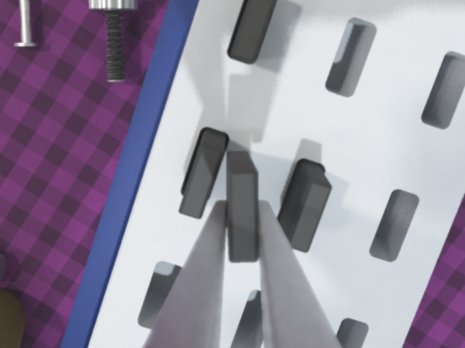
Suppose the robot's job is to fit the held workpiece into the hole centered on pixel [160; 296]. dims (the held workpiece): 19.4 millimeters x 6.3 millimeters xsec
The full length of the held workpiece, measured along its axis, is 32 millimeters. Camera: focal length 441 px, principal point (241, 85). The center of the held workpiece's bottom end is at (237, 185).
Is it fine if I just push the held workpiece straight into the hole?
Not yet. Tilt the held workpiece's back end 8.2° to the far side, pivoting on its tip. Roll it 18.6° clockwise, as seen from its back end. Move the held workpiece 16.1 mm left and 38.5 mm to the far side. Then guide it straight in.

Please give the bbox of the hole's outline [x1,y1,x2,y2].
[135, 259, 186, 333]

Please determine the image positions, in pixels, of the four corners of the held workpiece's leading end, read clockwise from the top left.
(229, 153), (245, 153), (245, 216), (229, 217)

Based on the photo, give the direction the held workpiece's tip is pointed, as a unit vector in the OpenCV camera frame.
[-0.05, 0.02, 1.00]

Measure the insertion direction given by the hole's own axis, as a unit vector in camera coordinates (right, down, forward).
[-0.02, -0.12, 0.99]

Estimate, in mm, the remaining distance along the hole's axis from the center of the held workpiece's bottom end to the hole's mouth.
3.5 mm

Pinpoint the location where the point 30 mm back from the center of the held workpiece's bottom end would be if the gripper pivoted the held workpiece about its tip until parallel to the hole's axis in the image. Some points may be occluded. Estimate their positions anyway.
(238, 233)

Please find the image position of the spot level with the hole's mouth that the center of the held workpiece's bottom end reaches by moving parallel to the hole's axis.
(237, 181)
